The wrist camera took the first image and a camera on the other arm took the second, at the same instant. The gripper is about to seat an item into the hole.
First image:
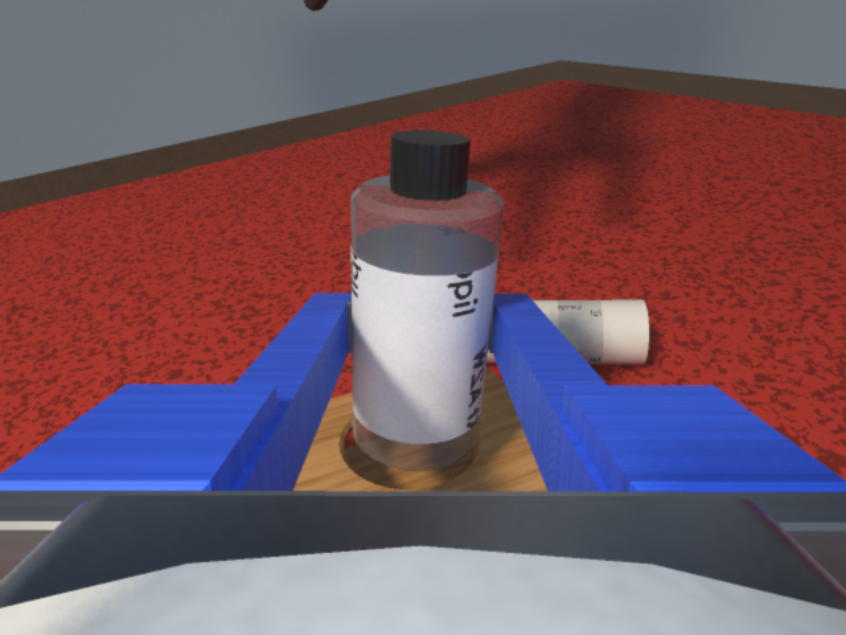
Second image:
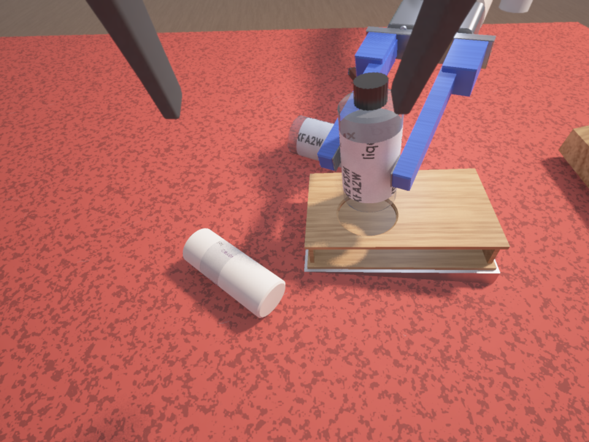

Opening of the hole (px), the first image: [409, 438]
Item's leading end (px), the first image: [415, 433]
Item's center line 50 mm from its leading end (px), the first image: [423, 271]
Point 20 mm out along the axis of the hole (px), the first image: [408, 384]
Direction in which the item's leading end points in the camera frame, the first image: [-0.05, 0.89, 0.45]
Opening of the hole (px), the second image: [366, 212]
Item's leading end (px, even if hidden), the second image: [369, 195]
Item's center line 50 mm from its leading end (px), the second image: [370, 134]
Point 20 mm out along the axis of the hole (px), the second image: [368, 191]
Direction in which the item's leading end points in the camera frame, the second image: [0.16, 0.66, 0.73]
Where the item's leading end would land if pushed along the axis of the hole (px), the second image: [368, 204]
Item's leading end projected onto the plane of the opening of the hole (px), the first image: [415, 457]

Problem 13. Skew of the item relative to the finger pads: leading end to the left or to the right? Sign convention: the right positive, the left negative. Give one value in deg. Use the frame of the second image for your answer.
3

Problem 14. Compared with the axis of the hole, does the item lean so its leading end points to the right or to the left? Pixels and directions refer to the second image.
Right

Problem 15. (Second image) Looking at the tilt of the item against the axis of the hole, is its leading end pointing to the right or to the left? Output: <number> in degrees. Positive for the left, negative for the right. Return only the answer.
-3

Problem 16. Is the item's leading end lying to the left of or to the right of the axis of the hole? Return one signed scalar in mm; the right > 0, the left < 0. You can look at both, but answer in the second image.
0.8

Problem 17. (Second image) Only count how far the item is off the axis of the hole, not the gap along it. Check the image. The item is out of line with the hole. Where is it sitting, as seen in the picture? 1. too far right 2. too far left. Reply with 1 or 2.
1

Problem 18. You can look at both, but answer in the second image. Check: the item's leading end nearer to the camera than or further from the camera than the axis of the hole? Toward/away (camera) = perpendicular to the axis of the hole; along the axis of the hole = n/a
Further

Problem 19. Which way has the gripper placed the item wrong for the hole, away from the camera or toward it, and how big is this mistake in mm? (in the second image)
Away from the camera, 8.3 mm.
